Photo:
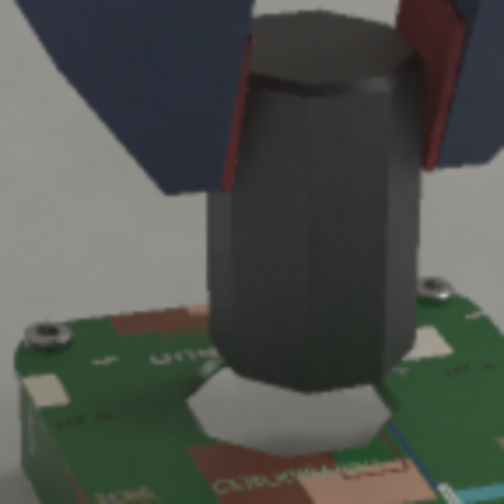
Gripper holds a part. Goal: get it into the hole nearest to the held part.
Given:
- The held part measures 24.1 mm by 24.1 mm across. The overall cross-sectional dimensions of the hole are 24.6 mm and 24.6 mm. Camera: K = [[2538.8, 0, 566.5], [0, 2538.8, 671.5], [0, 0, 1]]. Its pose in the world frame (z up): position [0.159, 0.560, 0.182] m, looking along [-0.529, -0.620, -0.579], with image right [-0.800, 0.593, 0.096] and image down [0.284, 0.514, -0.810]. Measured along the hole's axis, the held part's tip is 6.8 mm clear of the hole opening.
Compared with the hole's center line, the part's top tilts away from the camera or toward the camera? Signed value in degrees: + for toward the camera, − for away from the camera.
-1
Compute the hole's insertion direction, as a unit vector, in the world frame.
[0.00, 0.00, -1.00]
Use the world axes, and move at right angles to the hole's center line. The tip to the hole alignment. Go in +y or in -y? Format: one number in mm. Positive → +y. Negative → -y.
-0.6
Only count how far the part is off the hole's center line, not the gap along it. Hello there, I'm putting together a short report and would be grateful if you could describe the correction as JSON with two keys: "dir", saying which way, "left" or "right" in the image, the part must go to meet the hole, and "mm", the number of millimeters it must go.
{"dir": "left", "mm": 2.6}
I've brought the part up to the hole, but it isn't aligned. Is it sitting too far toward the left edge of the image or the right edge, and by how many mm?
The right edge, 2.6 mm
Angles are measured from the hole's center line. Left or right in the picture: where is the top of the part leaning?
Left
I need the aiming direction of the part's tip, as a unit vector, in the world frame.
[-0.02, 0.02, -1.00]
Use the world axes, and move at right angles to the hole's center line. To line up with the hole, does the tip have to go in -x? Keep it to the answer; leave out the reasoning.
No
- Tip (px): [311, 349]
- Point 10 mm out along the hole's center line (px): [292, 329]
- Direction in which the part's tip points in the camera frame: [-0.07, 0.82, 0.57]
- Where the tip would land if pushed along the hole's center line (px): [309, 396]
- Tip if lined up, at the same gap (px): [291, 352]
